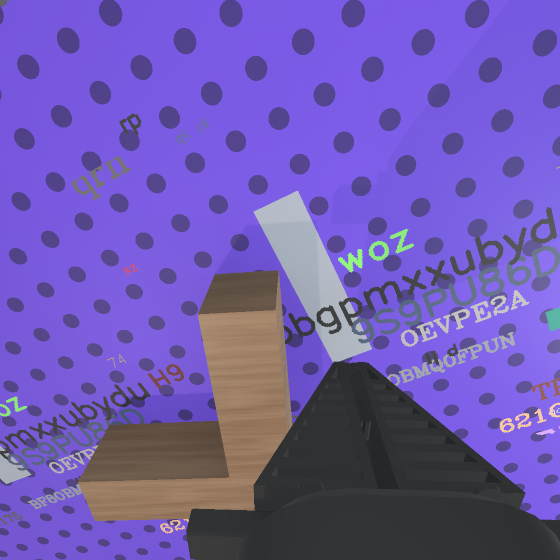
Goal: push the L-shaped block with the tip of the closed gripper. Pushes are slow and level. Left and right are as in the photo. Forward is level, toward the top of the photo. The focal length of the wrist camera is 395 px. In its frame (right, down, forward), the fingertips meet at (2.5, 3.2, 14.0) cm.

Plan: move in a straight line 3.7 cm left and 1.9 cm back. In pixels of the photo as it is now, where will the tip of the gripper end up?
(248, 409)

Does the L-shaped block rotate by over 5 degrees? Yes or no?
Yes
